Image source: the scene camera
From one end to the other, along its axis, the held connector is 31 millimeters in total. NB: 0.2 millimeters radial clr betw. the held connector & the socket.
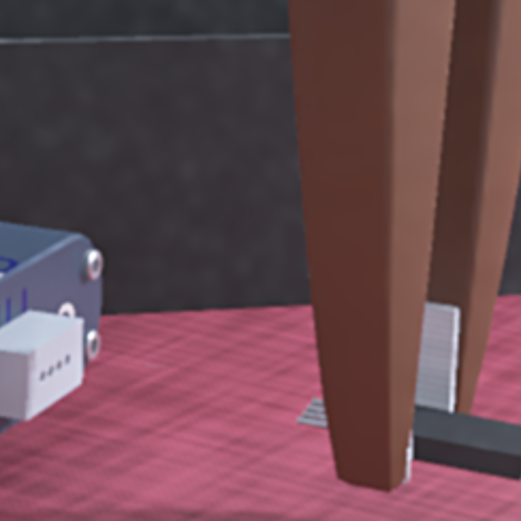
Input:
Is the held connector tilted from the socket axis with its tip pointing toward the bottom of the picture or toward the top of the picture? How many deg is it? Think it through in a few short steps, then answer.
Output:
Tip at (305, 410)
20 mm back along its center line: (451, 439)
If it were straight, that would be at (448, 434)
The difference has a component of 4.4 px toward the bottom of the picture
At about 7.66 px/mm, that's 4.4 / 7.66 = 0.6 mm
Its back end leans asin(0.6 / 20) = 2° that way, so its tip points toward the top of the picture
Answer: Up, 2°
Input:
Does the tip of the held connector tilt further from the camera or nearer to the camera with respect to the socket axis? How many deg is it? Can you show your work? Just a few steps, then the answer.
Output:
If it were straight, the held connector would be seen about 71° from end-on
It's seen about 79° from end-on
Its back end leans 79 - 71 = 8° further from the camera, so its tip points nearer to the camera
Answer: Nearer, 8°
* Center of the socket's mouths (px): (55, 368)
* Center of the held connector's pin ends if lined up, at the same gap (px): (305, 409)
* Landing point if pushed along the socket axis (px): (55, 370)
